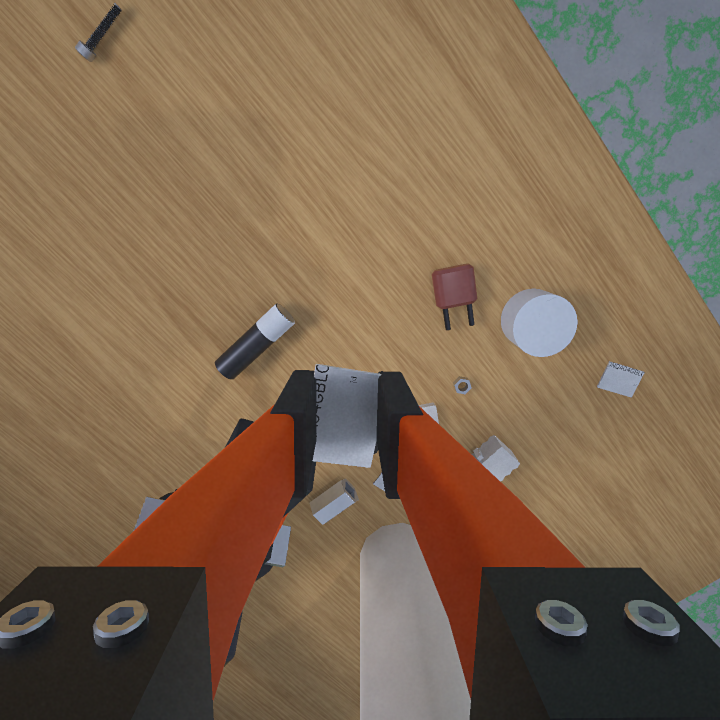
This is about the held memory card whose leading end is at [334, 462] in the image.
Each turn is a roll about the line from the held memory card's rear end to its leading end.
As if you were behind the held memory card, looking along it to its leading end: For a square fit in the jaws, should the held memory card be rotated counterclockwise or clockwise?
clockwise
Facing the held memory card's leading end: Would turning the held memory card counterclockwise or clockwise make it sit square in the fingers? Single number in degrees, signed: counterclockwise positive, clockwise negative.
+8
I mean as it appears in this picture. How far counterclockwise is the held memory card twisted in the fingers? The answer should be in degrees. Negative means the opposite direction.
+8
